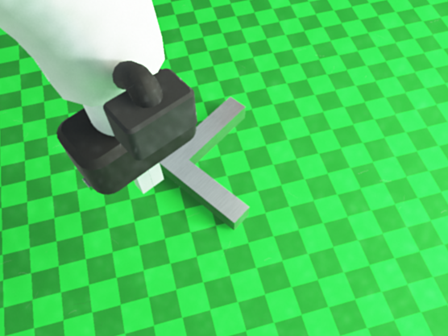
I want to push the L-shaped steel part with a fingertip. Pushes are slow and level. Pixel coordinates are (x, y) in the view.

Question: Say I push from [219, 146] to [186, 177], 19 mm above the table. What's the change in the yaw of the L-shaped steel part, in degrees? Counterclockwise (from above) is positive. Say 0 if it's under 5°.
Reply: 0
